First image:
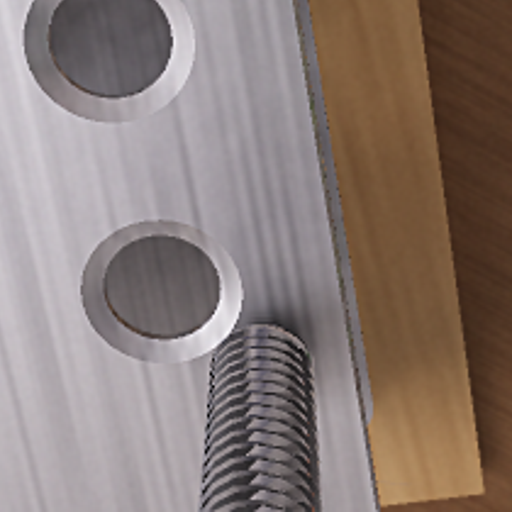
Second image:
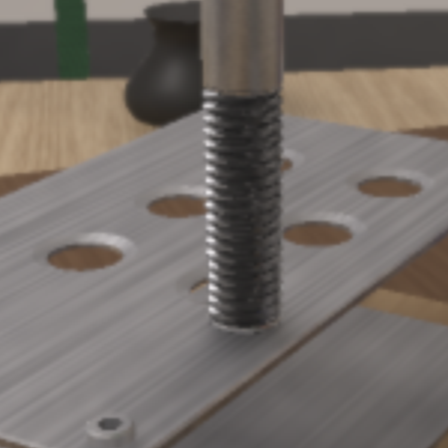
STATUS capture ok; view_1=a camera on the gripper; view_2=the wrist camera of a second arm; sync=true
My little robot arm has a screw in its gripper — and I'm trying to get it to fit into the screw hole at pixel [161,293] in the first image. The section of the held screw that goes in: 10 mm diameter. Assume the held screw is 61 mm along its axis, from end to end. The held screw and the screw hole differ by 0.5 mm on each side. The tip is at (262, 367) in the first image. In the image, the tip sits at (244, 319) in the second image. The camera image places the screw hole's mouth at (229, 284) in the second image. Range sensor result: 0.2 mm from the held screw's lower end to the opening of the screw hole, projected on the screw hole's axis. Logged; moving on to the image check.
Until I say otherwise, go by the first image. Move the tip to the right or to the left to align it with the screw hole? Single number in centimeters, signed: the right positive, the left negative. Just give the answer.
-1.0
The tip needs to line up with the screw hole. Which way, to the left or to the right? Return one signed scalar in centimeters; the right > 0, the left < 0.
-1.0
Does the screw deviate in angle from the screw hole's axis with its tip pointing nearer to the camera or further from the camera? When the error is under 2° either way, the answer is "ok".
ok
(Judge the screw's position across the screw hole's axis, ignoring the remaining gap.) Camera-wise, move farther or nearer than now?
Nearer
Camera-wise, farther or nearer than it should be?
Farther
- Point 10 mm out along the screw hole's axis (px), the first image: (149, 359)
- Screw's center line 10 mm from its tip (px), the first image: (260, 439)
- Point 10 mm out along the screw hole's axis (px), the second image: (228, 216)
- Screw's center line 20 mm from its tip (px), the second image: (243, 172)
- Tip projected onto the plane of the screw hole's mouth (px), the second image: (245, 320)
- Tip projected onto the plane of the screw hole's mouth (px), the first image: (262, 365)
